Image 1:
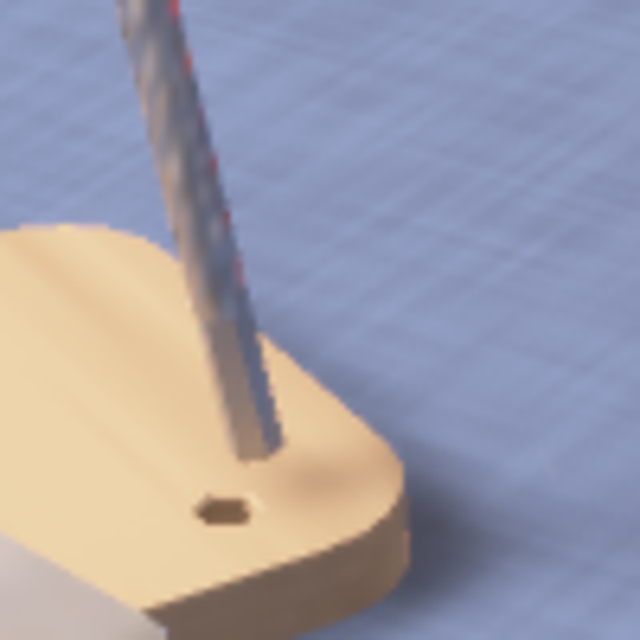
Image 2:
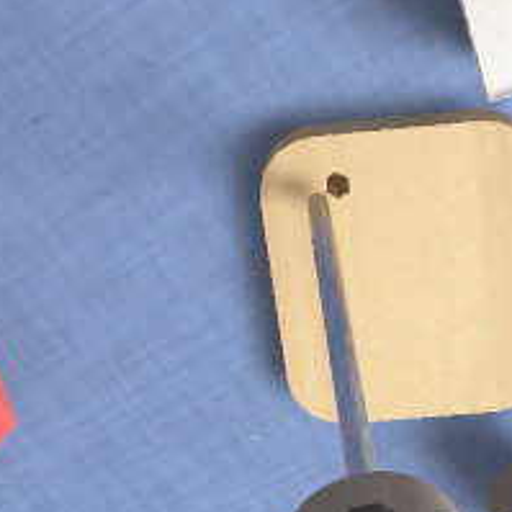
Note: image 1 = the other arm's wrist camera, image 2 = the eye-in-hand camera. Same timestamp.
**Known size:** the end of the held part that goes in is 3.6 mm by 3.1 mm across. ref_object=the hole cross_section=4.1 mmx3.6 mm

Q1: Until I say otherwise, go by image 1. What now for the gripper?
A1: Swing the held part's tail end 7° right, pivoting on its leading end. Turn it 5° counterclockwise, as seen from its tail end. Shift the held part 2.2 mm left and 2.5 mm to the near side. Then slide it straight in.
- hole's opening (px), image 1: (228,508)
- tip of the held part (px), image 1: (257,450)
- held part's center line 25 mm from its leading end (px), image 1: (166,83)
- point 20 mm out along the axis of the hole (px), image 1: (194,217)
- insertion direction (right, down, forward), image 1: [0.02, 0.77, 0.64]
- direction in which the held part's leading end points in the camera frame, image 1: [0.14, 0.77, 0.63]
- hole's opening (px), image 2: (336,185)
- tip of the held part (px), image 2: (317,201)
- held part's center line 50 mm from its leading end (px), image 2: (345,372)
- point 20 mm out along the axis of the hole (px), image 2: (332,237)
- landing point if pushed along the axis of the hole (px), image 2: (317,195)
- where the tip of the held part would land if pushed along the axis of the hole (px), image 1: (261,485)
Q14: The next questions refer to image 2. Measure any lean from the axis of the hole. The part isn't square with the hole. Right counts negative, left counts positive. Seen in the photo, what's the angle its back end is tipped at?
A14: -6°
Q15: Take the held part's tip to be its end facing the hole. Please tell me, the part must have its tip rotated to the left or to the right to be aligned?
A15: To the right.
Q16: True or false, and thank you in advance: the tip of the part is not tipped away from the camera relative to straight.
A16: True
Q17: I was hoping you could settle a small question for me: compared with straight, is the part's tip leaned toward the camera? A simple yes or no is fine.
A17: Yes
